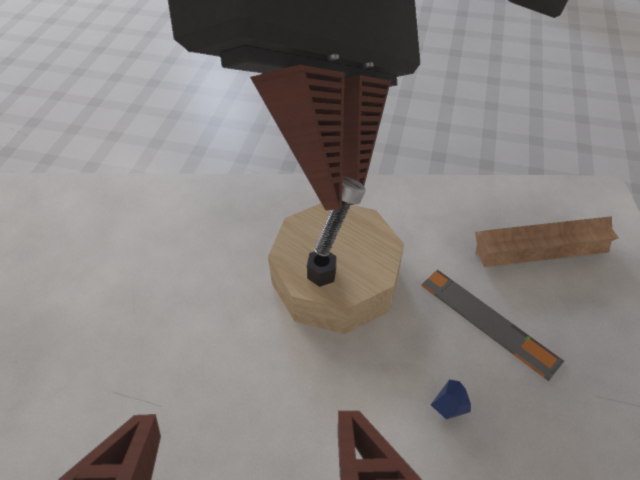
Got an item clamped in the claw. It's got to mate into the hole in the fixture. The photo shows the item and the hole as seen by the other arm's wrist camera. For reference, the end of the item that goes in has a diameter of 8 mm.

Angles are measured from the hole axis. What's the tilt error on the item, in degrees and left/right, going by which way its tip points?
22.3° left
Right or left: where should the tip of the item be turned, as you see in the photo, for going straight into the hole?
right
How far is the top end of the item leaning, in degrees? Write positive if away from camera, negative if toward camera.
+25.4°
